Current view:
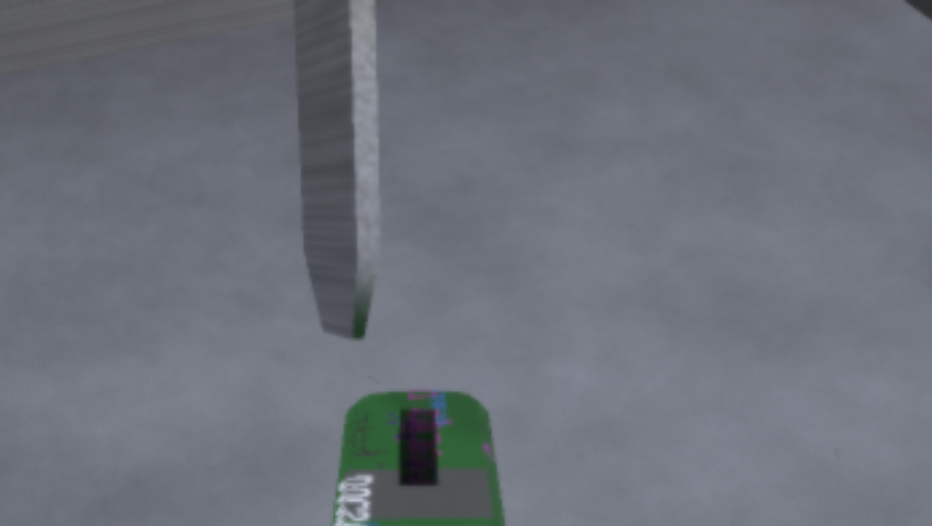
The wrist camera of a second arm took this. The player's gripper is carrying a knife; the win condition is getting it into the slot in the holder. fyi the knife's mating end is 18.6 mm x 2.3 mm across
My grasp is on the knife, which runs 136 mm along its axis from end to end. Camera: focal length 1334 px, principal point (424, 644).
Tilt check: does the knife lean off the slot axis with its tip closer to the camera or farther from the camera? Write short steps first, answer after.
If it were straight, the knife would be seen about 74° from end-on
It's seen about 85° from end-on
Its rear end leans 85 - 74 = 11° farther from the camera, so its tip points closer to the camera
Answer: Closer
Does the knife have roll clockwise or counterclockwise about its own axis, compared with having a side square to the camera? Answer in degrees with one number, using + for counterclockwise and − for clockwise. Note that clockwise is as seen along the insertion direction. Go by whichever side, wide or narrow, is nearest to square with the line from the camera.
17
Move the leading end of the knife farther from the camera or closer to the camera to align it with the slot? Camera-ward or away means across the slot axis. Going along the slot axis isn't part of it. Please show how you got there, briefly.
Tip at (342, 335), slot at (417, 444)
Gap along the axis ≈ 6.3 mm
Pushed straight in, it lands at (344, 395)
Its miss has a component of 51.1 px farther from the camera
Scale that way ≈ 3.46 px/mm
Offset = 51.1 / 3.46 = 14.8 mm
Answer: Closer
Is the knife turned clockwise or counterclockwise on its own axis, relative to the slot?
Counterclockwise
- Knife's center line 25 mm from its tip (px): (333, 66)
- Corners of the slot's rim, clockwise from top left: (399, 409), (435, 408), (438, 485), (398, 485)
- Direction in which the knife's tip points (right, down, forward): [0.01, 0.95, 0.31]
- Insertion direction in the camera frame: [0.01, 0.87, 0.49]
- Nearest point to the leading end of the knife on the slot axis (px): (417, 379)
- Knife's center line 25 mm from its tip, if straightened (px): (331, 67)
